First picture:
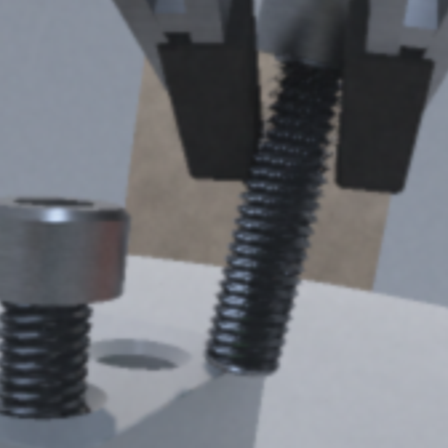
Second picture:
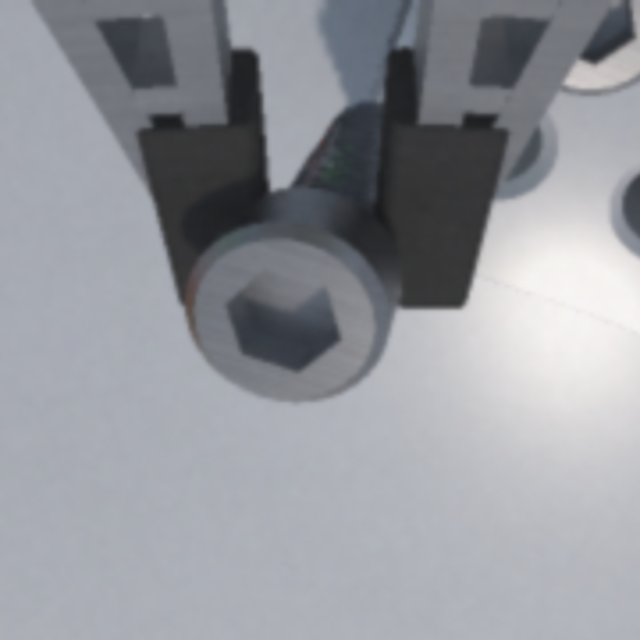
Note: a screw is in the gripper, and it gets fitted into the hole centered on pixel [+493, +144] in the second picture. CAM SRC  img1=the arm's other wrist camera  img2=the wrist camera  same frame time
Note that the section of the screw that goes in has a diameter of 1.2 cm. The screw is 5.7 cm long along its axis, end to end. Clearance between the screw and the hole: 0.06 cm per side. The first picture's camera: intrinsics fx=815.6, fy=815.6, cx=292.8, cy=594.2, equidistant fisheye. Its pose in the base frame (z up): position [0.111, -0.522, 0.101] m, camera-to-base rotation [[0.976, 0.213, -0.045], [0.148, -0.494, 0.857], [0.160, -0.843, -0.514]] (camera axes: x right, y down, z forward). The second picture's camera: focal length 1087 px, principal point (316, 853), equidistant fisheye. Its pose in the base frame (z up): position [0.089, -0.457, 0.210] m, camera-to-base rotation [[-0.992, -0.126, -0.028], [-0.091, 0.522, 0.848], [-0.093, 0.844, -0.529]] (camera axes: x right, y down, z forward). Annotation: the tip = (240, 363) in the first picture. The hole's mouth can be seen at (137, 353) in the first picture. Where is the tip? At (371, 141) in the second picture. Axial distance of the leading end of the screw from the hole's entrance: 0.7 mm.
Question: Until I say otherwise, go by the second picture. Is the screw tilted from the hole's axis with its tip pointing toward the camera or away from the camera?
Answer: away
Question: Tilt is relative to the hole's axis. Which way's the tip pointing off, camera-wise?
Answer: Away from the camera.
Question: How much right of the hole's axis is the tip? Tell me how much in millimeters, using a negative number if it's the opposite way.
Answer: -15.7
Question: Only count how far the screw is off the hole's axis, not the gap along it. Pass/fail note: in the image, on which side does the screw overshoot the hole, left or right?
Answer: Left
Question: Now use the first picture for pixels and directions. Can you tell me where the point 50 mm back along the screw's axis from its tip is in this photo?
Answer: (323, 37)
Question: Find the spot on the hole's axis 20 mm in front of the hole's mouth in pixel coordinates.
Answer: (152, 224)
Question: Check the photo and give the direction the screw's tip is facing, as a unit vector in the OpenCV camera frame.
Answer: [-0.24, 0.79, 0.56]
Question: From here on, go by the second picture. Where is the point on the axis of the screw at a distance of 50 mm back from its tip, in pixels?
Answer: (297, 291)
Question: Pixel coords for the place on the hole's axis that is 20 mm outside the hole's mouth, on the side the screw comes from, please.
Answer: (499, 201)
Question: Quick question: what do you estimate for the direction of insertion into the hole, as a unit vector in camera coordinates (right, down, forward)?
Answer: [0.09, -0.84, 0.53]
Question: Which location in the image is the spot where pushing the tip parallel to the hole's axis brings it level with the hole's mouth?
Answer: (372, 140)
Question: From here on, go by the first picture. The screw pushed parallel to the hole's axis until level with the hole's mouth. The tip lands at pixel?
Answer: (239, 367)
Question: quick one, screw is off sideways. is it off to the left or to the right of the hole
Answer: to the right
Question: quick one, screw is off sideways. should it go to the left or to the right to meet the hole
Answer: to the left
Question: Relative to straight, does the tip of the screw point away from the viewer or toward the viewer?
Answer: away
